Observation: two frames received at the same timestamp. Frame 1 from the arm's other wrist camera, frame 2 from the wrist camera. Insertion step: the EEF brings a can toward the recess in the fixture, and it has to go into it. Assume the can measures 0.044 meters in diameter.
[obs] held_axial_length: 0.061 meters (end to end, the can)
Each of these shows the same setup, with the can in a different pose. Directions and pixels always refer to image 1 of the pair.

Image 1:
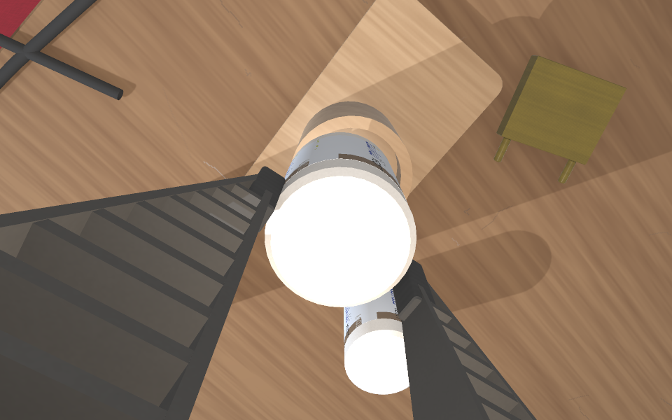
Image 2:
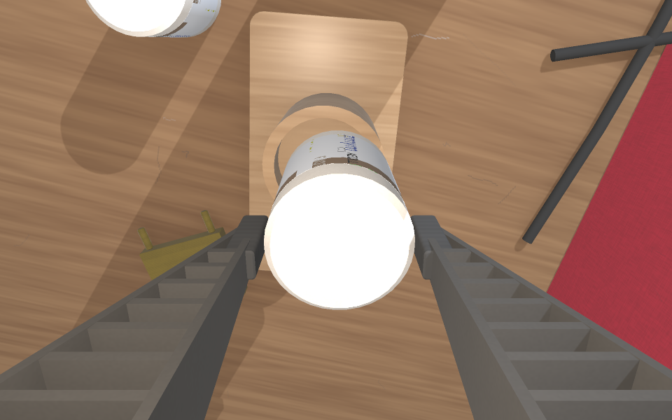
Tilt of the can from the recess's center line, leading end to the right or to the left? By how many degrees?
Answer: 0°
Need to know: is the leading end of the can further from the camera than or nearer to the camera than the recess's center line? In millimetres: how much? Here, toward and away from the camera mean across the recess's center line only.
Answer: 3.7 mm nearer
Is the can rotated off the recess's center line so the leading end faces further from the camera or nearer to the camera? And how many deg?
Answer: 1° further
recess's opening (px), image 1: (351, 177)
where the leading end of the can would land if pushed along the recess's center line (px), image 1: (340, 170)

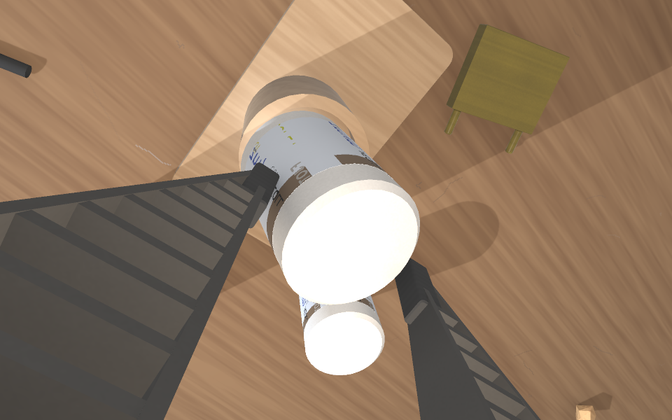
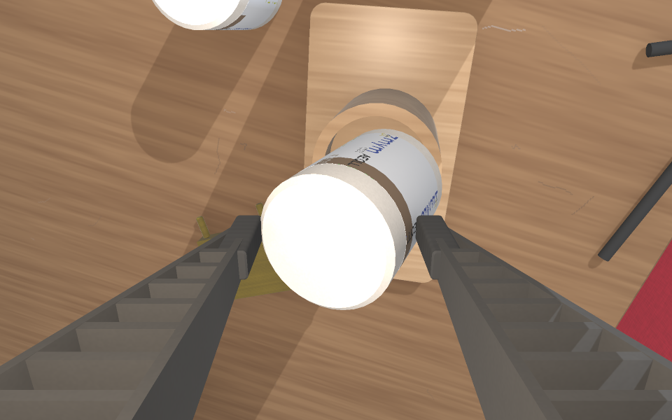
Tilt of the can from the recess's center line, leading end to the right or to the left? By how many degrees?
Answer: 12° left
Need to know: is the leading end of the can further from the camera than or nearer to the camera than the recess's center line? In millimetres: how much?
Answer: 5.1 mm nearer
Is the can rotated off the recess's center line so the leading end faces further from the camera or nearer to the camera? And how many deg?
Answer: 9° nearer
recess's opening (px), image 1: (305, 160)
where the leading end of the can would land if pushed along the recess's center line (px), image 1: (293, 151)
